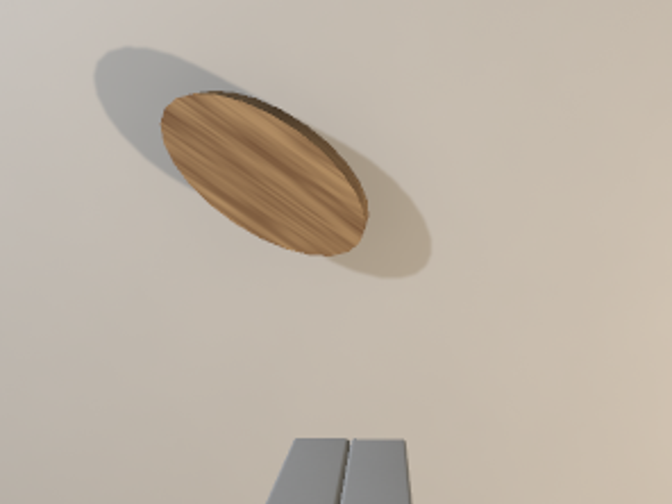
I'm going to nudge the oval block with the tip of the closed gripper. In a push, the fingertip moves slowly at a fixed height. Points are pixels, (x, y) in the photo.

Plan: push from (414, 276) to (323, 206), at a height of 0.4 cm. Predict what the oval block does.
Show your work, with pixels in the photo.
In the photo, it goes mostly left.
The center of mass is at (271, 172).
The push's line passes through the center of mass.
Pushing left, through the center of mass, slides it with almost no turn.
Answer: It slides along with almost no turn.
